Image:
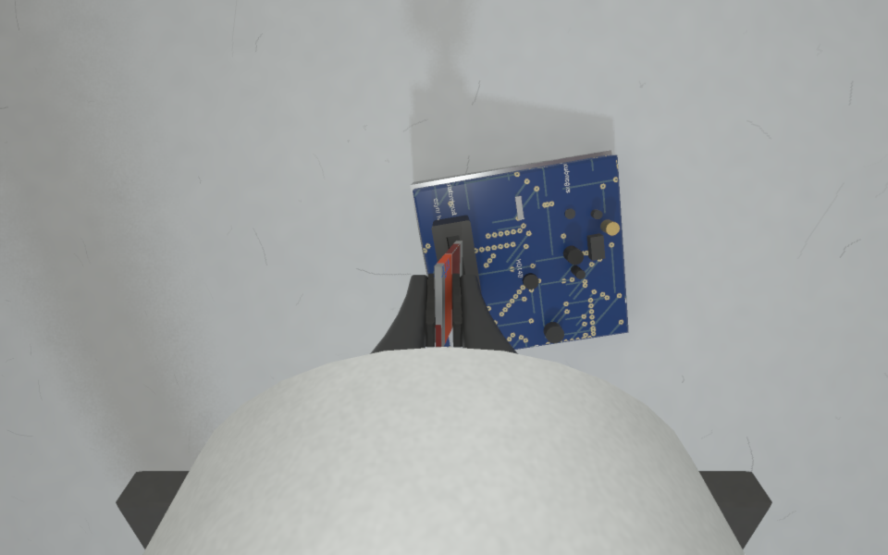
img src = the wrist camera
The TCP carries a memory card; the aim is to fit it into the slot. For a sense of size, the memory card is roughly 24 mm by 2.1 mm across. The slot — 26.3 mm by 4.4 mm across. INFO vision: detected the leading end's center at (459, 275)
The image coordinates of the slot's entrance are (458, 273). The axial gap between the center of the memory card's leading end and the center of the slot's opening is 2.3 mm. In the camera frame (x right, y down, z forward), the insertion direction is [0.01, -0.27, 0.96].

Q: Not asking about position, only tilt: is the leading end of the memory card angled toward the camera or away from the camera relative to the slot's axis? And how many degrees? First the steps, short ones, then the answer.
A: Leading end at (459, 275)
30 mm back along its center line: (439, 306)
If it were straight, that would be at (461, 304)
The difference has a component of 1.2 px away from the camera
At about 3.44 px/mm, that's 1.2 / 3.44 = 0.3 mm
Its back end leans asin(0.3 / 30) = 1° that way, so its leading end points toward the camera
Final answer: Toward, 1 deg
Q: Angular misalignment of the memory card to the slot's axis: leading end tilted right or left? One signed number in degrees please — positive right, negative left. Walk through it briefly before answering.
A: Leading end at (459, 275)
30 mm back along its center line: (439, 306)
If it were straight, that would be at (461, 304)
The difference has a component of 21.9 px left
At about 3.63 px/mm, that's 21.9 / 3.63 = 6.0 mm
Its back end leans asin(6.0 / 30) = 12° that way, so its leading end points right
Final answer: 12
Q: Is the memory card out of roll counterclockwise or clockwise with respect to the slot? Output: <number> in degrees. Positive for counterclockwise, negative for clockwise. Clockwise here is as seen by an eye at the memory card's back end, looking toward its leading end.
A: -10
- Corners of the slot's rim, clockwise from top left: (446, 237), (459, 235), (470, 307), (458, 309)
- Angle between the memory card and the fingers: 18 deg
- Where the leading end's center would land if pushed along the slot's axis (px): (458, 273)
